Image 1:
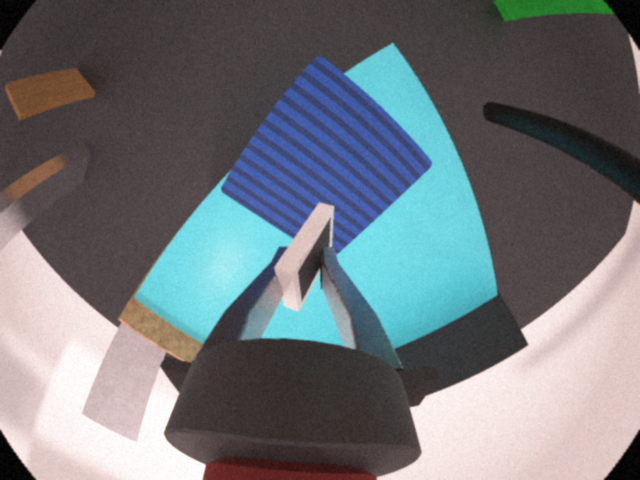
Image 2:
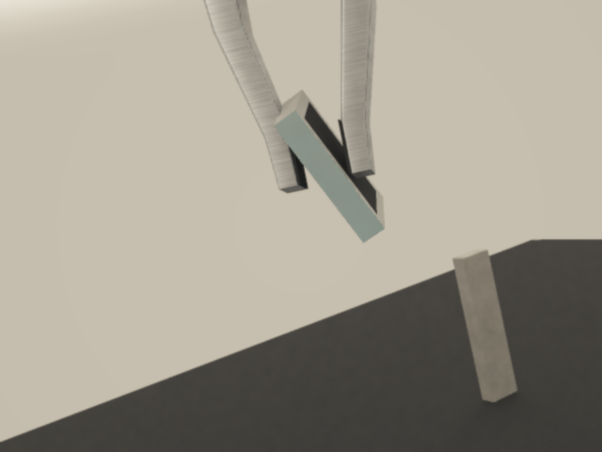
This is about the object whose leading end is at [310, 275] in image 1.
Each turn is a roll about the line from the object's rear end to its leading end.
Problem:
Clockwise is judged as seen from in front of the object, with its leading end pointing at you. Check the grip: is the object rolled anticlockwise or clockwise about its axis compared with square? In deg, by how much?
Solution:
Anticlockwise, 23°
